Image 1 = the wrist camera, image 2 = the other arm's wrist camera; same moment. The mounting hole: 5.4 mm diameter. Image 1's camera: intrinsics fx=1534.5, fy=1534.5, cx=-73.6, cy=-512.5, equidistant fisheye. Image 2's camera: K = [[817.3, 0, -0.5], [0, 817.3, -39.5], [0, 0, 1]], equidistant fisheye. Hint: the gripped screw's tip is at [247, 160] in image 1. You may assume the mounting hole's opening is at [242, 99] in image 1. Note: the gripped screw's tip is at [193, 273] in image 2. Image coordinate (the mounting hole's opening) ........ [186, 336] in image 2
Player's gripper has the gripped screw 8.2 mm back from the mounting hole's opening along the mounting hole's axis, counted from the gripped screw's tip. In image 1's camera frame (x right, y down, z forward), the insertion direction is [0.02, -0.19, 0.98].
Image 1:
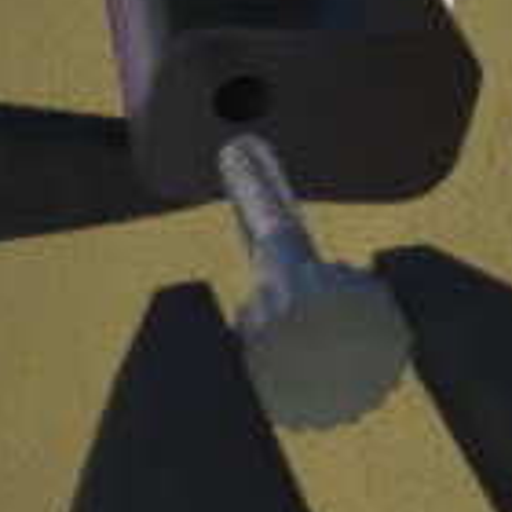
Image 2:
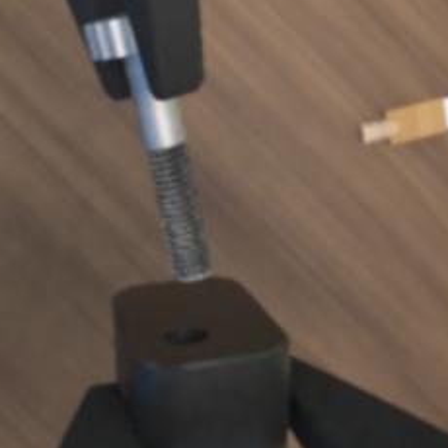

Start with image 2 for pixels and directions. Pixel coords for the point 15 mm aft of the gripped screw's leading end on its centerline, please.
[167, 152]
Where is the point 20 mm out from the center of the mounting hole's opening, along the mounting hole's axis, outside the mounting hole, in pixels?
[180, 175]
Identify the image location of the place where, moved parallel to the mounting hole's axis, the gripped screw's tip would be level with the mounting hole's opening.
[195, 337]
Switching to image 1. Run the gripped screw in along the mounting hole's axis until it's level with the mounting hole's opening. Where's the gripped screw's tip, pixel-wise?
[231, 107]
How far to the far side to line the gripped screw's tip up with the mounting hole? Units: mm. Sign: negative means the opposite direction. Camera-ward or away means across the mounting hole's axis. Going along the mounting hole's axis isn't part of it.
-0.4
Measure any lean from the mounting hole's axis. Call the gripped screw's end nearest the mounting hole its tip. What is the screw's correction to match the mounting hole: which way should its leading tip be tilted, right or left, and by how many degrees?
Right, 2 degrees
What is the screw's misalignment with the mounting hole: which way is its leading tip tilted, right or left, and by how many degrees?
Left, 2 degrees
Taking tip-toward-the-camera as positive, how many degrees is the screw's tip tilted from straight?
-9 degrees
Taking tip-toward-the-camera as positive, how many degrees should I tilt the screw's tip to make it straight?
9 degrees
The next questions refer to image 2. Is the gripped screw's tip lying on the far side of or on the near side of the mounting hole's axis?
near side
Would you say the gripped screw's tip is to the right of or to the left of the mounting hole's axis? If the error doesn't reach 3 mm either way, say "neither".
neither
